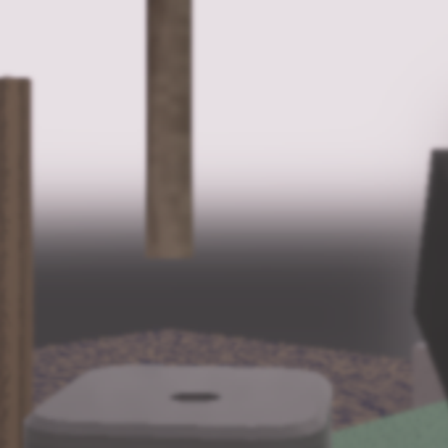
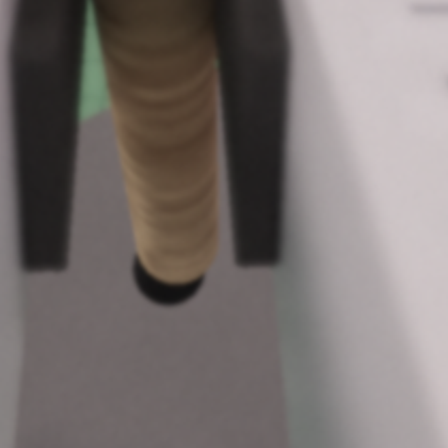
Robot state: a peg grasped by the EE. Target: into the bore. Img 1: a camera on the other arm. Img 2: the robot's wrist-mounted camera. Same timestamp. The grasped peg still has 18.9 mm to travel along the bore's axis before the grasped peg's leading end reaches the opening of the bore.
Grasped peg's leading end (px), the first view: (169, 257)
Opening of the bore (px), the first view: (195, 397)
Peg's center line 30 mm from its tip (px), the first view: (169, 41)
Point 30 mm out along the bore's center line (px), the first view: (194, 176)
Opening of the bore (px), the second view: (169, 267)
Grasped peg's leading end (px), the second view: (177, 240)
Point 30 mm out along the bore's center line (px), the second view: (164, 143)
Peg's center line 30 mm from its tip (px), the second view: (162, 87)
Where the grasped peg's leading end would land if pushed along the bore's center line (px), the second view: (178, 307)
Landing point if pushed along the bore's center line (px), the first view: (170, 395)
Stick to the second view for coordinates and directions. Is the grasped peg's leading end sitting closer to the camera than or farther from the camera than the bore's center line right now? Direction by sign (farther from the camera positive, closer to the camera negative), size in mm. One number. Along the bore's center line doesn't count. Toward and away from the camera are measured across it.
-3.6
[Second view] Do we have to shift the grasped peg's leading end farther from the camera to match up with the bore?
Yes
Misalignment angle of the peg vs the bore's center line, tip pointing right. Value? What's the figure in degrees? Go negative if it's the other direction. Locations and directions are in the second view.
1
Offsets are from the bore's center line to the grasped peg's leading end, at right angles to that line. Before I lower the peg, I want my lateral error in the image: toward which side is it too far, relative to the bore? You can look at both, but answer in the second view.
The right.
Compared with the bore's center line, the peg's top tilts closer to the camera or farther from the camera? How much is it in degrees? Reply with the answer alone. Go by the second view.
Closer, 1 degree
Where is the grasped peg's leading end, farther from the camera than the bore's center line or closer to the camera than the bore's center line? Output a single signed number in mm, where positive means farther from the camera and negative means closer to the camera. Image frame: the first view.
1.4
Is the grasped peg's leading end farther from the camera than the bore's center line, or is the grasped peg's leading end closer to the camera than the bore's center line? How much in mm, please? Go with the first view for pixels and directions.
Farther, 1.4 mm
